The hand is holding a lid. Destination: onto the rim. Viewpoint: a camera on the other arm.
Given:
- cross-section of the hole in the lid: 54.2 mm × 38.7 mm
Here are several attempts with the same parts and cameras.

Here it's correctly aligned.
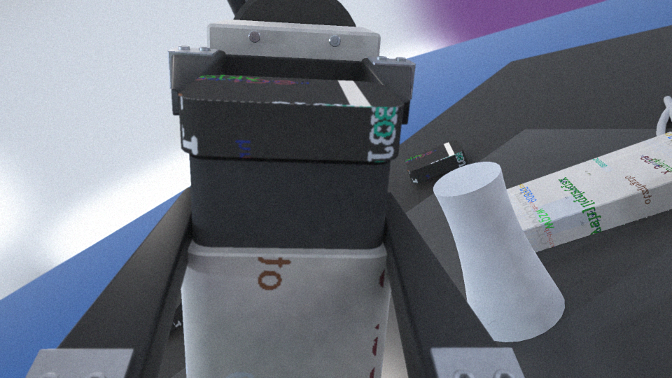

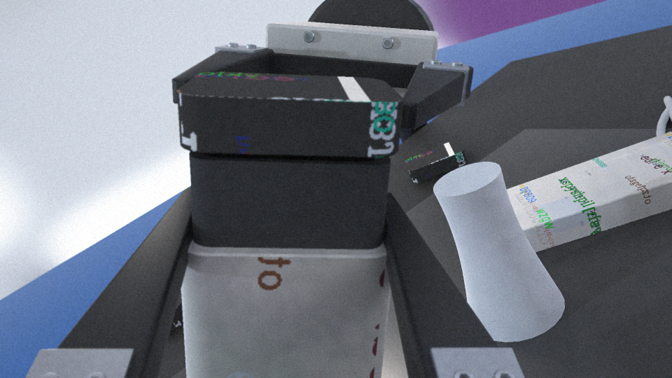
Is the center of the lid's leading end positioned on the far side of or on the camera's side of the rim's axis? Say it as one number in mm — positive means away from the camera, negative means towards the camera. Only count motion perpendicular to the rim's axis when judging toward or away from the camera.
-0.2

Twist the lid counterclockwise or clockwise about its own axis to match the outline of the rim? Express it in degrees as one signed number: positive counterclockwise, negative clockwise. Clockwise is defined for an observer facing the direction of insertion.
0
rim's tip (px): [292, 142]

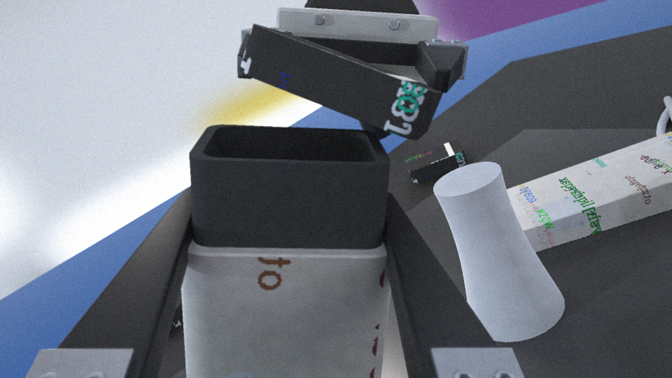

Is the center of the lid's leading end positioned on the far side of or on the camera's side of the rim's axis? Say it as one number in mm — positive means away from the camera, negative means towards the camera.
16.1

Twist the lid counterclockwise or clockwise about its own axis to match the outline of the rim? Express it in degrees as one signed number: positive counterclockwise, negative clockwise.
22
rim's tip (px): [292, 142]

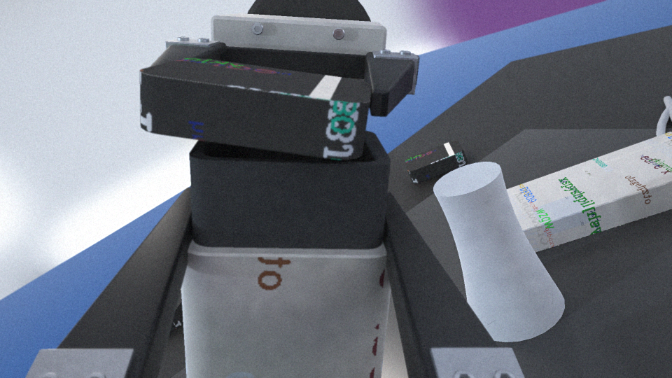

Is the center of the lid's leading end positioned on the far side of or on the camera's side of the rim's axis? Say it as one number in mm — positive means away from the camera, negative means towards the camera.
-2.1

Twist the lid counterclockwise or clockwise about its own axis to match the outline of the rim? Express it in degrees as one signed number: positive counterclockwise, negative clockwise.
9
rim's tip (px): [292, 142]

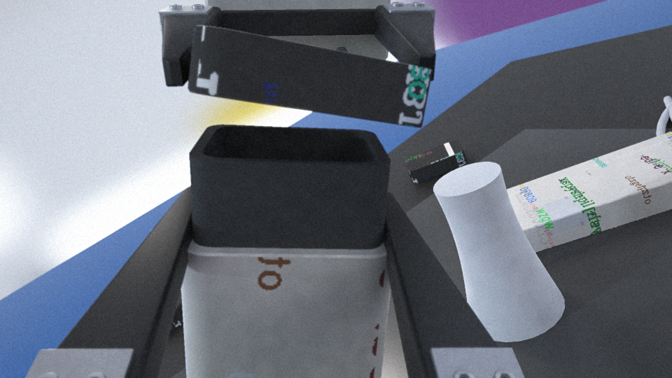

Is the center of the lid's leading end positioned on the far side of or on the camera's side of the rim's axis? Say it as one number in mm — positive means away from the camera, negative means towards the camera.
-9.8

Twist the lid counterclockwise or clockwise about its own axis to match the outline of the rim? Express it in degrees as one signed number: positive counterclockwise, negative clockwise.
-12
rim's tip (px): [292, 142]
